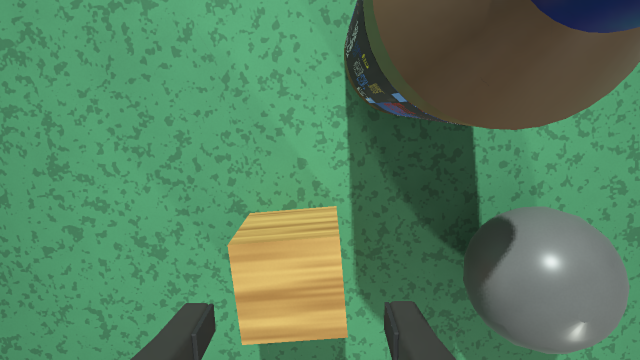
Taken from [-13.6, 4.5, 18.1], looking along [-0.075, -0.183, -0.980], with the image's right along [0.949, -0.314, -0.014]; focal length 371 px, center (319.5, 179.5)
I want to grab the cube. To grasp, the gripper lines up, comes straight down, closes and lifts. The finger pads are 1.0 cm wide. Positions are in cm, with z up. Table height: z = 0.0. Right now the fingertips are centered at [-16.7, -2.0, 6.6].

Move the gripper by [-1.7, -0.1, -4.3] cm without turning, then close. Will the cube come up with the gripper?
No.

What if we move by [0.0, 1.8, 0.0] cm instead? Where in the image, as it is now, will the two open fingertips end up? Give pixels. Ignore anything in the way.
[195, 269] and [368, 268]
